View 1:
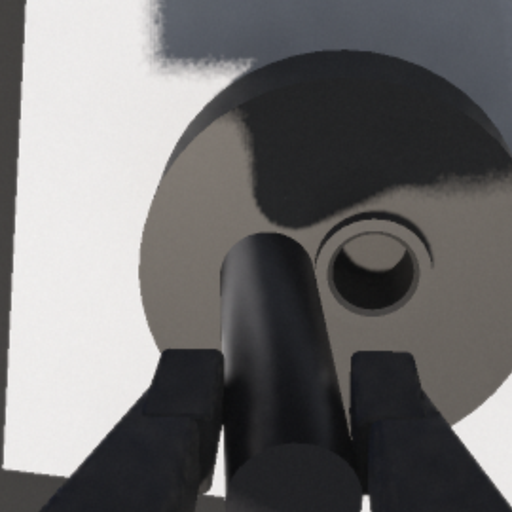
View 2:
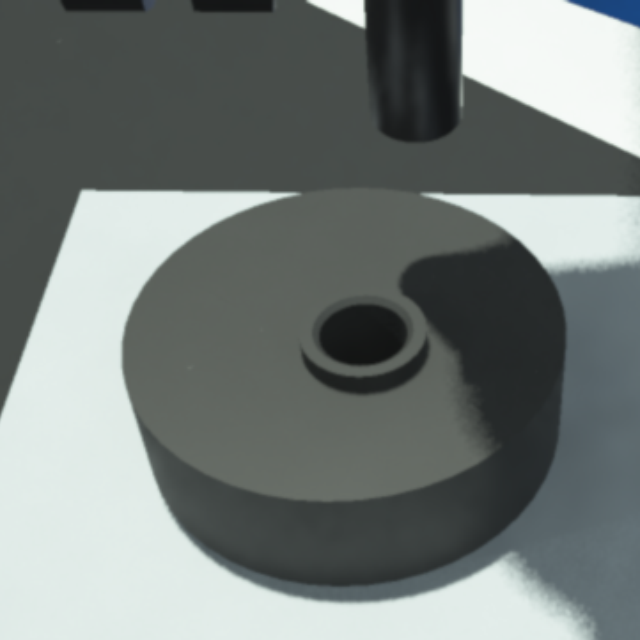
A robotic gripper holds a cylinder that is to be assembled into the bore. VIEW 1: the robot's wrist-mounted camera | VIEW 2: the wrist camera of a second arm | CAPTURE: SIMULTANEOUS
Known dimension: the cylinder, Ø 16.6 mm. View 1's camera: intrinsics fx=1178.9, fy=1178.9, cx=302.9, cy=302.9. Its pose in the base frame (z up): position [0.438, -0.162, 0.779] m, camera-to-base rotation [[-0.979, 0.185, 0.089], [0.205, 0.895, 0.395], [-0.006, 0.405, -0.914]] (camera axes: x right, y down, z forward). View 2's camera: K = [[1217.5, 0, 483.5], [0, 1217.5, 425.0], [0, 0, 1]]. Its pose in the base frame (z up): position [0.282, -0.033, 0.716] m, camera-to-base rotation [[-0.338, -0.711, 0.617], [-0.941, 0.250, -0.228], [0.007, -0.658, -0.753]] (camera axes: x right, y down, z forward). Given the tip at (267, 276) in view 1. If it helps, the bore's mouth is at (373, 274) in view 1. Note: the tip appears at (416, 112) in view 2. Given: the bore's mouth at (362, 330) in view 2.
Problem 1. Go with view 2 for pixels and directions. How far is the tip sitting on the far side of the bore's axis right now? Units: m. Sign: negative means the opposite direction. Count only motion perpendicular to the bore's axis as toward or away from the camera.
0.0211
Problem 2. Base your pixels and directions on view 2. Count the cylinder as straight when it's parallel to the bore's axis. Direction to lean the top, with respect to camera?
Away from the camera.
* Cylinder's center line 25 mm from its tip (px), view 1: (274, 336)
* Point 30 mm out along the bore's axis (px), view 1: (381, 337)
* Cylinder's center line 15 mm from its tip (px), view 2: (414, 41)
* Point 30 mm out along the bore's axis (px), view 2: (351, 203)
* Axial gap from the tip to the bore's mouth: 0.0330 m
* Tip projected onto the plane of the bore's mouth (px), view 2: (421, 252)
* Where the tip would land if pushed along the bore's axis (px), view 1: (272, 213)
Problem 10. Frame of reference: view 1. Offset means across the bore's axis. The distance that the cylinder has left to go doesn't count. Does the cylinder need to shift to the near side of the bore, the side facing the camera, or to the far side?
far
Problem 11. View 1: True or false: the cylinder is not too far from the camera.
True
